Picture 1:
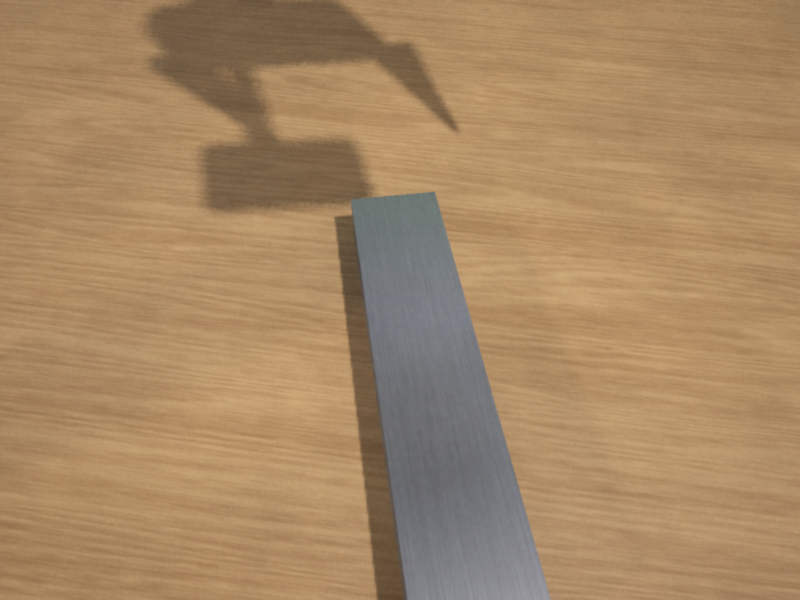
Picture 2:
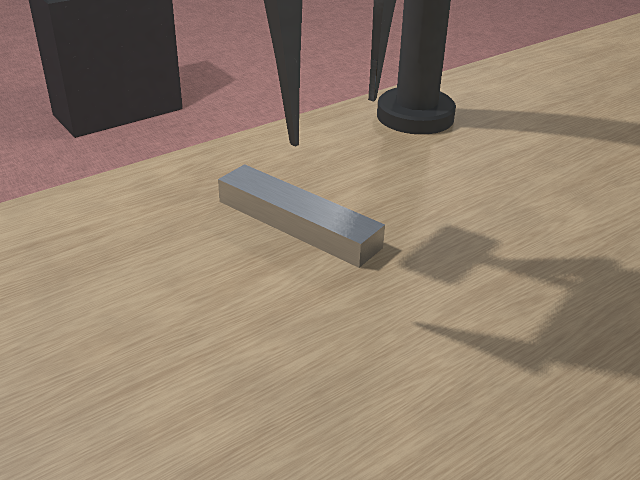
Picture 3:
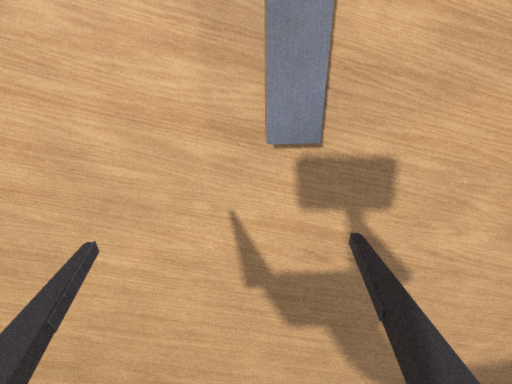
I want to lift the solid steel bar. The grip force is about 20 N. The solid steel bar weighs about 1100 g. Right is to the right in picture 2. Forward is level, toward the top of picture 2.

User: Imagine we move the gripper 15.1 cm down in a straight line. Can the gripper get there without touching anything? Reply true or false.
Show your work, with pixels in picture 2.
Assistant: Path of the gripper's tip: (335, 121) to (329, 284)
Height above the table: 13.9 cm to -1.2 cm
After 11.5 cm, a finger hits the solid steel bar at (364, 226).
Answer: false
